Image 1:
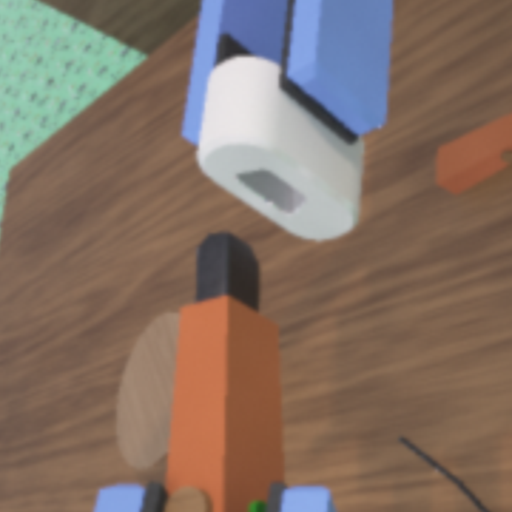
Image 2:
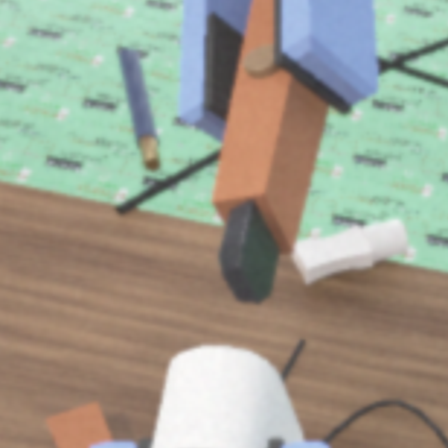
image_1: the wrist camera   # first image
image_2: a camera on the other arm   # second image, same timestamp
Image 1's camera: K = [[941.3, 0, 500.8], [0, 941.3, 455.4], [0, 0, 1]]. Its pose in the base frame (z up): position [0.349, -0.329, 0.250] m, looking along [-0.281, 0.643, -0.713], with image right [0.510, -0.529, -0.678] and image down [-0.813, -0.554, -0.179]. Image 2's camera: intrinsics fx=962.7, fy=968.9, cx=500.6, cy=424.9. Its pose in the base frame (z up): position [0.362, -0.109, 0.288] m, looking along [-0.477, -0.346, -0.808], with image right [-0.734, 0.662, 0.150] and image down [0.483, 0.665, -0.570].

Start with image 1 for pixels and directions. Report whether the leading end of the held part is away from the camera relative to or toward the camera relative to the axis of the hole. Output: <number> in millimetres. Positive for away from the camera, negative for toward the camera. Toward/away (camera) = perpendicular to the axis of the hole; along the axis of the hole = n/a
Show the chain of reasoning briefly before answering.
Image 1: tip at (232, 242), hole at (274, 190)
Image 2: tip at (240, 287), hole at (240, 396)
Let g be the gap along the axis, d the offset away from image 1's camera, and s the offset to the right in image 1
s ≈ -5.5 mm
In image 1 it looks 8.7 mm out along the axis: 0.82 g + 0.58 d + 0.01 s = 8.7
In image 2 it looks -2.5 mm across the axis (right is positive): 0.94 d - 0.35 s = -2.5
Solving: g = 14.0 mm, d = -4.7 mm
Answer: -4.7

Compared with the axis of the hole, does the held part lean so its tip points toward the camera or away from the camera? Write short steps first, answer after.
If it were straight, the held part would be seen about 58° from end-on
It's seen about 62° from end-on
Its back end leans 62 - 58 = 4° away from the camera, so its tip points toward the camera
Answer: Toward

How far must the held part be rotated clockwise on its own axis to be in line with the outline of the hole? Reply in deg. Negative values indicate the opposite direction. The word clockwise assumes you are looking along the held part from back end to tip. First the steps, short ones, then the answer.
Across its tip, its midline runs from (223, 244) to (241, 239)
Matched to the hole, that would run from (224, 245) to (239, 238)
So it's rolled about 10° clockwise
Answer: -10

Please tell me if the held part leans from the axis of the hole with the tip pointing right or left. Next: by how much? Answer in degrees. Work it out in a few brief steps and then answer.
Tip at (232, 242)
30 mm back along its center line: (228, 427)
If it were straight, that would be at (209, 421)
The difference has a component of 19.4 px right
At about 7.25 px/mm, that's 19.4 / 7.25 = 2.7 mm
Its back end leans asin(2.7 / 30) = 5° that way, so its tip points left
Answer: Left, 5 degrees

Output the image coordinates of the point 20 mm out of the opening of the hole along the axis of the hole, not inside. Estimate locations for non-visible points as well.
(262, 296)

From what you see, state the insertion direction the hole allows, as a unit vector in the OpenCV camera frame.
[0.01, -0.93, 0.36]

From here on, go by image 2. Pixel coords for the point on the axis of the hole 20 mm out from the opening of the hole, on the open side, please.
(258, 286)

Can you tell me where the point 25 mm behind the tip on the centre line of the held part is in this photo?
(265, 174)

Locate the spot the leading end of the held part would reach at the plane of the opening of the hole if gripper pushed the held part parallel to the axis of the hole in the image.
(225, 368)

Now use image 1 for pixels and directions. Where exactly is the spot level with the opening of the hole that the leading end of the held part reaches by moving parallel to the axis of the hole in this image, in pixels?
(241, 166)

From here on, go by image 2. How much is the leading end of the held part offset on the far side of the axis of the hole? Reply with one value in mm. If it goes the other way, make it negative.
-6.8

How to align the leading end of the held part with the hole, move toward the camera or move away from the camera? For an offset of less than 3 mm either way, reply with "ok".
Away

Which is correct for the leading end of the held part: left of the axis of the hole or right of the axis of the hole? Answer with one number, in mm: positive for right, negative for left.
-2.6

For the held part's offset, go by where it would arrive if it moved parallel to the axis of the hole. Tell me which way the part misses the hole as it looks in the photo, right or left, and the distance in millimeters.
Left, 2.6 millimeters

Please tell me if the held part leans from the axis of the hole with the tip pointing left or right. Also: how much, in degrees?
Left, 2 degrees
